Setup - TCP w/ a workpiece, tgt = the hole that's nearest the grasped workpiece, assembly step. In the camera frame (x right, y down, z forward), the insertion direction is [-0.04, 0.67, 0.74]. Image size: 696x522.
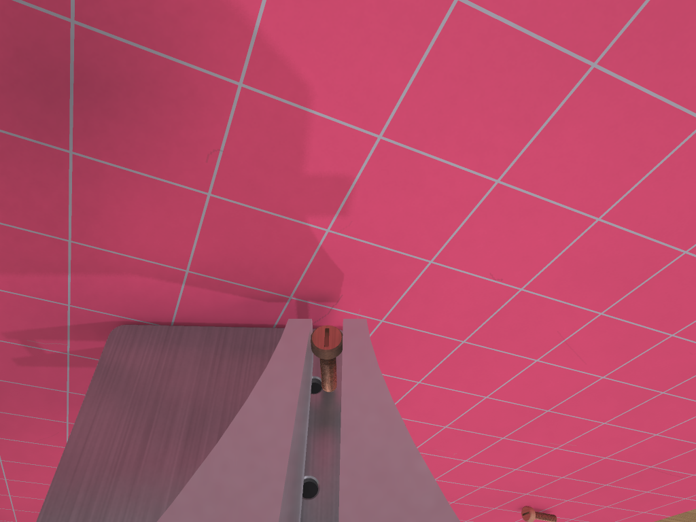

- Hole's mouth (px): (313, 385)
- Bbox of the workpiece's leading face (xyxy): [321, 379, 336, 392]
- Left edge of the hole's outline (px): (305, 385)
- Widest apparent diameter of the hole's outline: 17 px
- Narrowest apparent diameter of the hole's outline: 15 px
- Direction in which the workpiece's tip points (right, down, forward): [0.00, 0.71, 0.71]
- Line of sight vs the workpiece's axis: 31°
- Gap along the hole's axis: 0.28 cm
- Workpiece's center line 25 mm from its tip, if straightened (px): (330, 343)
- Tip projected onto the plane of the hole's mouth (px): (329, 389)
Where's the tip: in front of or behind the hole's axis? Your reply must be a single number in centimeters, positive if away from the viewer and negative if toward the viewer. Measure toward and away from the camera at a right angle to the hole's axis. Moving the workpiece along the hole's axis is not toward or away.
-0.18
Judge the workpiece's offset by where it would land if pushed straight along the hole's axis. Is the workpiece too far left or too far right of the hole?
right
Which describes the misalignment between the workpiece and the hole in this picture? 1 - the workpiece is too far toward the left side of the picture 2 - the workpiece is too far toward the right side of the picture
2
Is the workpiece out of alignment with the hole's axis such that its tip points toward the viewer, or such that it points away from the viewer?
Toward
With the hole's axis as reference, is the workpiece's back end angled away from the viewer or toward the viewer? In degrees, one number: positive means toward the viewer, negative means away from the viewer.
-3
